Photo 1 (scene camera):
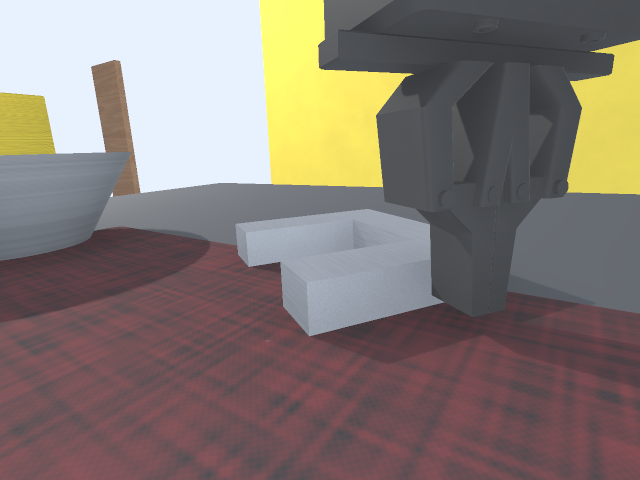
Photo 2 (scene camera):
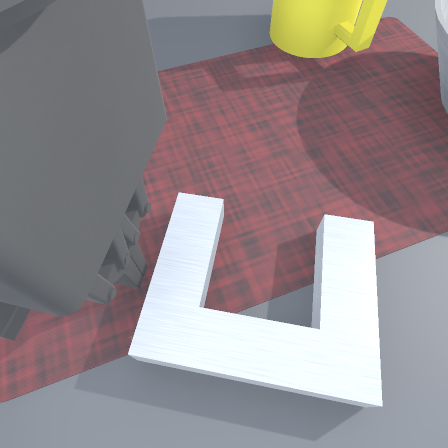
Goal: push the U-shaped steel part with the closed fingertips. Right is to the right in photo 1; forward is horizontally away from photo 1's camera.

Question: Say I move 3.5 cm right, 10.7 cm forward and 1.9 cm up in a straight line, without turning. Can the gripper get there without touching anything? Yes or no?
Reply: No
